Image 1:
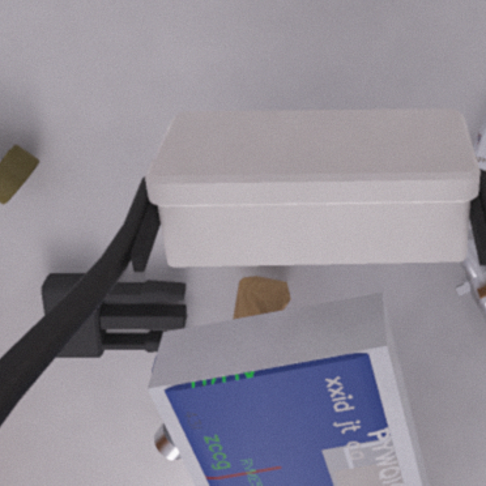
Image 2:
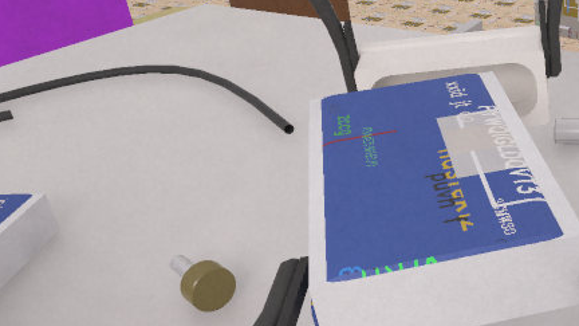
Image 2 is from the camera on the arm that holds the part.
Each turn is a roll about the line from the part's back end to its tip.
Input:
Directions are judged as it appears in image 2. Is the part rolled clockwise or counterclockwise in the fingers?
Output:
Counterclockwise

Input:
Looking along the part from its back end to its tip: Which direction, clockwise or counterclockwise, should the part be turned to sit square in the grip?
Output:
Clockwise

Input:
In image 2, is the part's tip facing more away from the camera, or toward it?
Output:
Away

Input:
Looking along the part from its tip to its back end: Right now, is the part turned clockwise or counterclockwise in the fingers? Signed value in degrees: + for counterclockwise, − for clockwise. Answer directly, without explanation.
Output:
-5
